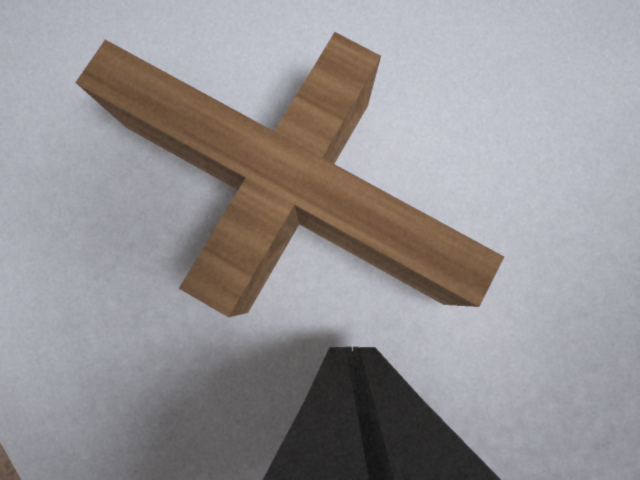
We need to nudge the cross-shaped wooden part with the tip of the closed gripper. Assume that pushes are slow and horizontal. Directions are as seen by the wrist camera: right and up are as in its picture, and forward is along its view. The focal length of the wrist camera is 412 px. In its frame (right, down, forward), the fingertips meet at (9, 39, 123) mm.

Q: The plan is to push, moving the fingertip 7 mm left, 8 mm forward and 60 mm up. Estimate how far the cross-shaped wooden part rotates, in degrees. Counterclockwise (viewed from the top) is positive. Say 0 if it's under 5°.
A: 23

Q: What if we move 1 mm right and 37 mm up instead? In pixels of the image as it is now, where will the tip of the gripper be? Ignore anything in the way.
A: (353, 247)

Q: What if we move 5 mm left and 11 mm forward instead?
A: (332, 361)
